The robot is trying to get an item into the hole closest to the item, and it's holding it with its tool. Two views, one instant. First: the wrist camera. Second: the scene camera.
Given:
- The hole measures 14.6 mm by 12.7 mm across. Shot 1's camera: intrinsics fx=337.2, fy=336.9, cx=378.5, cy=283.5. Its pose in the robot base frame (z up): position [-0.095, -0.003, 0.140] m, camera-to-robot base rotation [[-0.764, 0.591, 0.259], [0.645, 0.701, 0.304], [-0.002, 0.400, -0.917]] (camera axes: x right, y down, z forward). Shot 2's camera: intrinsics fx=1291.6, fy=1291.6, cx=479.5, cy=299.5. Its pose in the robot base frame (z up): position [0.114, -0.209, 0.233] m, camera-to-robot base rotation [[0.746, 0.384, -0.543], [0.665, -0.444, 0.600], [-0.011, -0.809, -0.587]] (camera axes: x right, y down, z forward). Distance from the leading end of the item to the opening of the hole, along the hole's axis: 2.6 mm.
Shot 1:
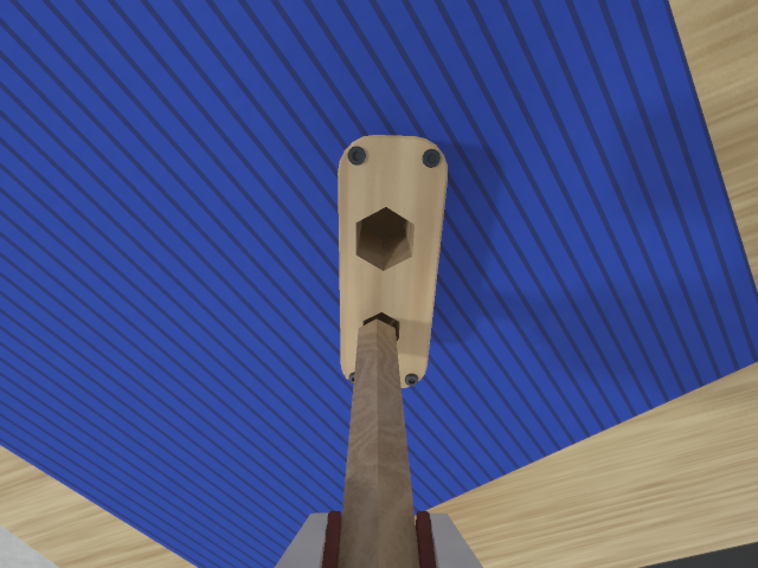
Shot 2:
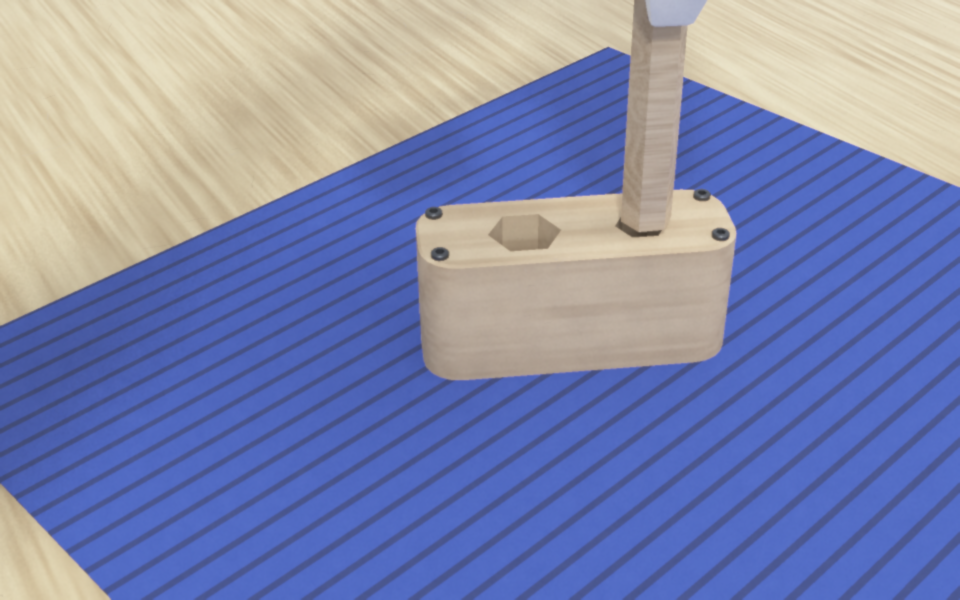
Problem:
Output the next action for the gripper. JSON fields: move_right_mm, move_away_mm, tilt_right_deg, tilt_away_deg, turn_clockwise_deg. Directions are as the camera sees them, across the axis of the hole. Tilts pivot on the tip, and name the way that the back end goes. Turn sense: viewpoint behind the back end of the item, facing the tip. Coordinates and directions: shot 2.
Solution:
{"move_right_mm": -1.3, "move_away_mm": 1.1, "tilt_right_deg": 0, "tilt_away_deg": -1, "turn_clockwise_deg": 2}
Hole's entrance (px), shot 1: [381, 330]
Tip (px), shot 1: [376, 337]
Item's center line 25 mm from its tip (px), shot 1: [377, 387]
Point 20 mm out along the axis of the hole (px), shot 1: [381, 366]
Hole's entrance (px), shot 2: [640, 224]
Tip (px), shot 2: [645, 219]
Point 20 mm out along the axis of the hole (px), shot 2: [645, 161]
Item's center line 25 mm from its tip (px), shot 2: [651, 138]
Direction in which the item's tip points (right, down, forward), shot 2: [0.01, 0.82, 0.58]
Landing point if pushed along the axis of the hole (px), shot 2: [645, 226]
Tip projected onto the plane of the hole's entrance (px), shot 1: [376, 333]
